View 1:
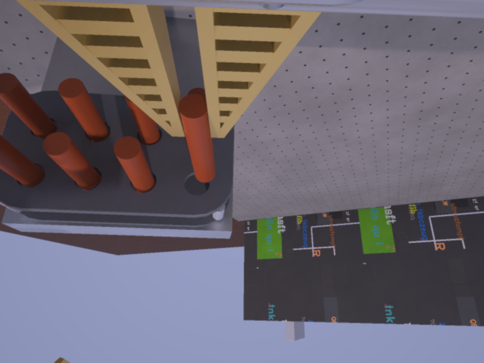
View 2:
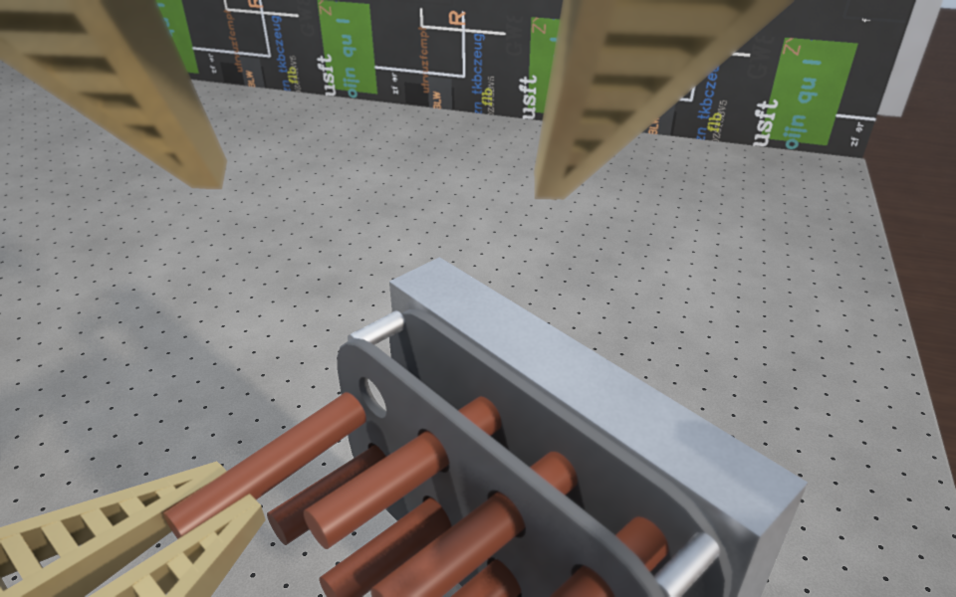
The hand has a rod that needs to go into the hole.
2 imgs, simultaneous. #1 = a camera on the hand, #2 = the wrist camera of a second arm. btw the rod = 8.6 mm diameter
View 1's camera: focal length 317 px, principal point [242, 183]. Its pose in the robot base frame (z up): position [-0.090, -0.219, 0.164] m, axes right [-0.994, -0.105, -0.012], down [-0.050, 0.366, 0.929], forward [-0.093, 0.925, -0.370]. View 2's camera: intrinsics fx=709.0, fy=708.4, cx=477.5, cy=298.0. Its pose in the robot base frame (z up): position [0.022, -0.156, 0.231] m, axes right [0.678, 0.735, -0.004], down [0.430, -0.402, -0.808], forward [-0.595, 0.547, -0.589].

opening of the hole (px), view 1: [197, 183]
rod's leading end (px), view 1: [205, 173]
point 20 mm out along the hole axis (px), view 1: [195, 163]
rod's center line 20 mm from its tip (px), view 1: [201, 149]
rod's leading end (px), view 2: [354, 408]
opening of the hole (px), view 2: [372, 397]
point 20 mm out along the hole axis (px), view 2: [297, 441]
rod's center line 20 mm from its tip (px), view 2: [283, 457]
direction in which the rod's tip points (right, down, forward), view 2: [0.68, -0.45, 0.57]
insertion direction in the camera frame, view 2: [0.73, -0.40, 0.55]
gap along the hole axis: 3 mm
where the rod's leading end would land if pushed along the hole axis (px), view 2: [365, 401]
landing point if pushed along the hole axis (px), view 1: [205, 176]

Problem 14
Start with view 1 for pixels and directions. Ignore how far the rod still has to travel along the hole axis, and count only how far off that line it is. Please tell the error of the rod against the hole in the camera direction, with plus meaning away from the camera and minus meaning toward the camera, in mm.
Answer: +3 mm

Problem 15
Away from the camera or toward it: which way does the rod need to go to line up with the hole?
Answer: toward

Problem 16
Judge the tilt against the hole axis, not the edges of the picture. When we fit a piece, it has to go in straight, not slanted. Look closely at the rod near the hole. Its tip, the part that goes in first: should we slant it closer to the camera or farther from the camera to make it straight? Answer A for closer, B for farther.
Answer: B

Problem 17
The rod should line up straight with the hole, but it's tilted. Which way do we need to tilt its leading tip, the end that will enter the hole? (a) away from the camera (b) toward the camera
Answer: a

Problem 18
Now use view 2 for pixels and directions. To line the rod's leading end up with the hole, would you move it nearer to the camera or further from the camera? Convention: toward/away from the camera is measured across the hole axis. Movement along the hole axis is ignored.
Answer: nearer

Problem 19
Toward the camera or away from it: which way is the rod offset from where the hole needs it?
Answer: Away

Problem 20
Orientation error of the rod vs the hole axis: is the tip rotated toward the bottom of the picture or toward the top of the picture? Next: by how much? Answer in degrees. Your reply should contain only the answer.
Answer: up, 4°

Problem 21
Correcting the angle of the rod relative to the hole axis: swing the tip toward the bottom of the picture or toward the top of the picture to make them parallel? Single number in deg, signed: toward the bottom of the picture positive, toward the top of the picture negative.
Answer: 4

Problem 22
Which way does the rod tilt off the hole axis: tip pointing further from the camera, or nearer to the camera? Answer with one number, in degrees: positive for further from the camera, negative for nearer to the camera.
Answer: 2
